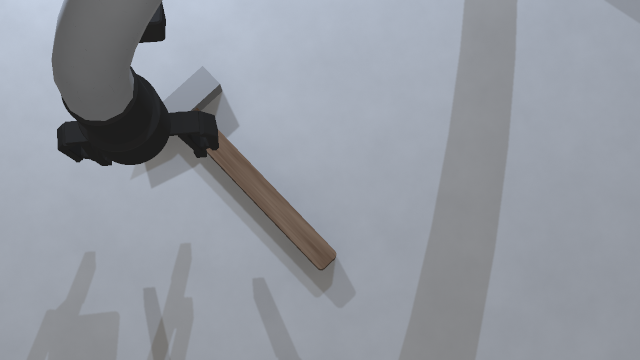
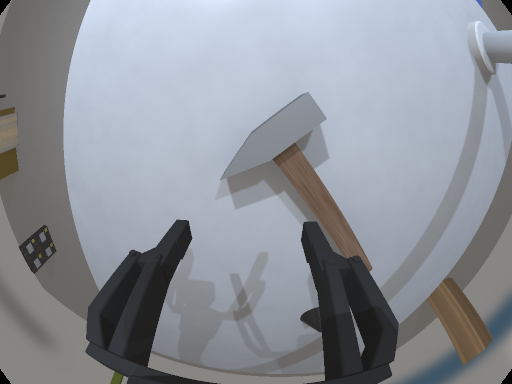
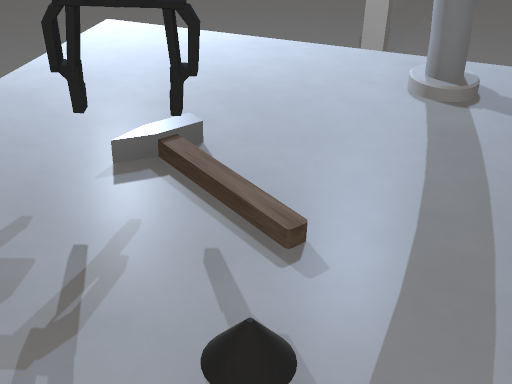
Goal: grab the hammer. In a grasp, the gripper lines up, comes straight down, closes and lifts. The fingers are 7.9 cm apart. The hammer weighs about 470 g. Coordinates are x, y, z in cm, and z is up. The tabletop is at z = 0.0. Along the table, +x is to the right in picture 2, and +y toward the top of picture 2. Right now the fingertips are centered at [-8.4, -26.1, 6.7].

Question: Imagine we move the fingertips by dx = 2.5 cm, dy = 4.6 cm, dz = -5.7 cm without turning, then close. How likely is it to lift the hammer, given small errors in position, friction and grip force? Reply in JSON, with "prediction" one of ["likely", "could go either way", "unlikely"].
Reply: {"prediction": "could go either way"}

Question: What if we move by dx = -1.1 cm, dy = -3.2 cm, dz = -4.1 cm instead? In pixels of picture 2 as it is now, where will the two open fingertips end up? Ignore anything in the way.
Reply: [198, 231] and [279, 233]

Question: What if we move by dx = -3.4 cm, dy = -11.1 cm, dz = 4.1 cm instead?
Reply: [173, 338] and [253, 348]

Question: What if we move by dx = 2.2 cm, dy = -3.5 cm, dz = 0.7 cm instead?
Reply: [223, 271] and [324, 270]
